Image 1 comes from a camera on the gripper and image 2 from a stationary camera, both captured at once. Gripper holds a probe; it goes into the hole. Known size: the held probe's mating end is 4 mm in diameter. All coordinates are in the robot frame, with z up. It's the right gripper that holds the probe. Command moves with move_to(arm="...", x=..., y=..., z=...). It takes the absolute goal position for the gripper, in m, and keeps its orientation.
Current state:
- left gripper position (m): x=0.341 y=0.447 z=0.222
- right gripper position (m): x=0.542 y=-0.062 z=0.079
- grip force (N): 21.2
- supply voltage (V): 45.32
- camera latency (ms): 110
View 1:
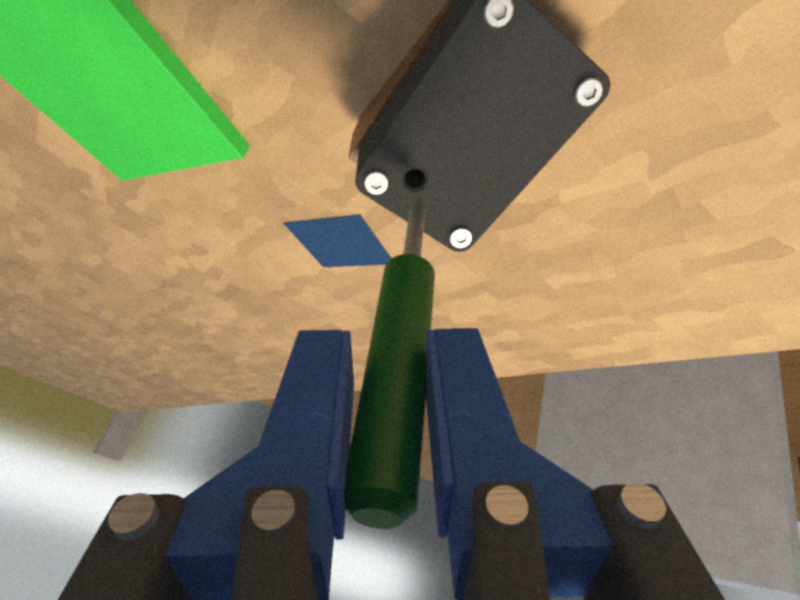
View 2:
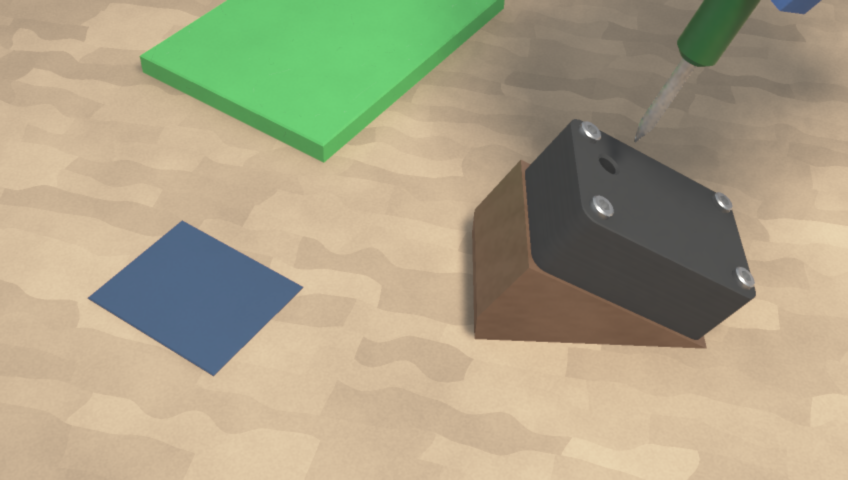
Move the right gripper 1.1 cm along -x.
move_to(arm="right", x=0.531, y=-0.062, z=0.079)
